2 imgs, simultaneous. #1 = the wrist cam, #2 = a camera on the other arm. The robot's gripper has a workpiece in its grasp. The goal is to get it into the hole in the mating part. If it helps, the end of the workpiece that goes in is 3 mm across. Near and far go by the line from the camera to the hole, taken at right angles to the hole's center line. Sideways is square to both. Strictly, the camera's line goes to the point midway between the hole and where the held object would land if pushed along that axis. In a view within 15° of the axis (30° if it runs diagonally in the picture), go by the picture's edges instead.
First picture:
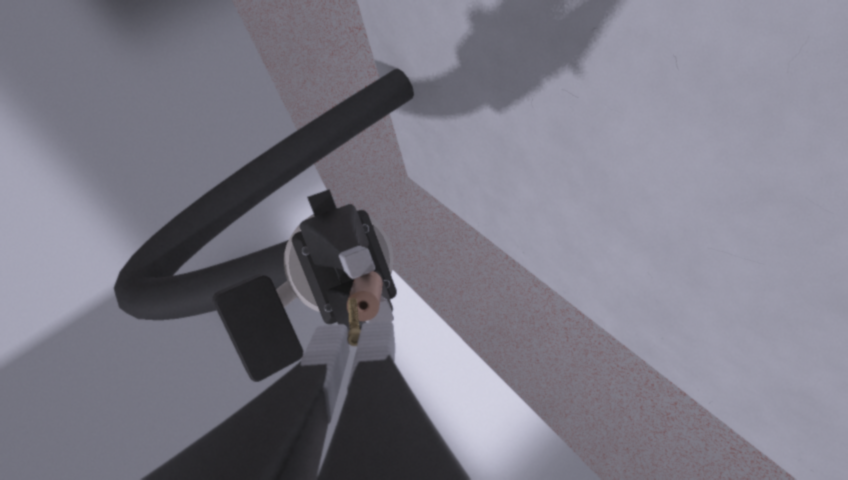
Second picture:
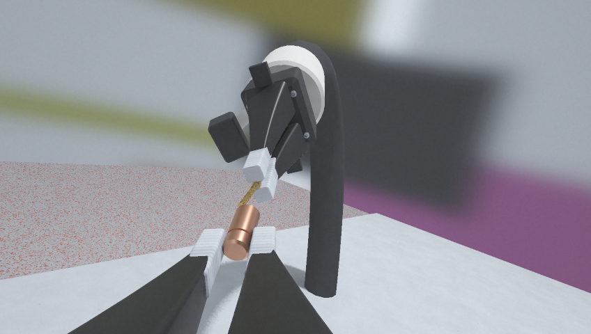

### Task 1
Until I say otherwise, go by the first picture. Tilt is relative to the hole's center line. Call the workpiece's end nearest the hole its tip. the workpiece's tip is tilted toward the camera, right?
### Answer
yes
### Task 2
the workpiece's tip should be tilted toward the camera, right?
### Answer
no
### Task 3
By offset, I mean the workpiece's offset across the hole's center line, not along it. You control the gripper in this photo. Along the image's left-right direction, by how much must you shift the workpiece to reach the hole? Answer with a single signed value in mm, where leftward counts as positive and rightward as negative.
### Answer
-4 mm
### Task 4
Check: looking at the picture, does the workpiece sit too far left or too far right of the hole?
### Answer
Too far left
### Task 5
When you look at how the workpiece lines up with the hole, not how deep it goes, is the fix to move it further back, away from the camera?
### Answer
Yes
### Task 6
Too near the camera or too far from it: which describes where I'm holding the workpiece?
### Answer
Too near the camera.
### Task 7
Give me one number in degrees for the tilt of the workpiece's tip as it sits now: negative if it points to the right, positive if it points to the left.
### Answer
+9°
